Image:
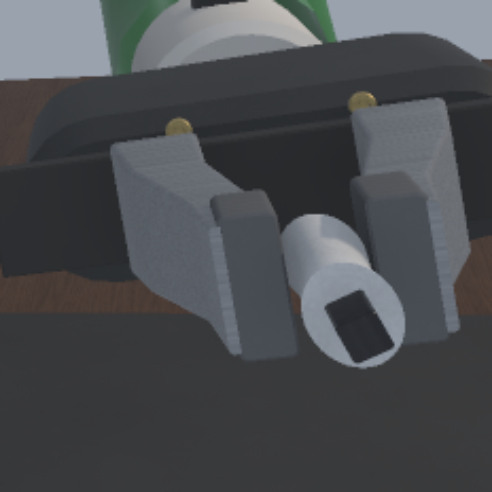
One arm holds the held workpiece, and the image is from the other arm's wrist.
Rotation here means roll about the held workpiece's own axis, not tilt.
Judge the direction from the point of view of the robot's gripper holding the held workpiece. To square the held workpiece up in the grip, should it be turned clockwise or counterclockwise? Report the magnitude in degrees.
counterclockwise, 19 degrees
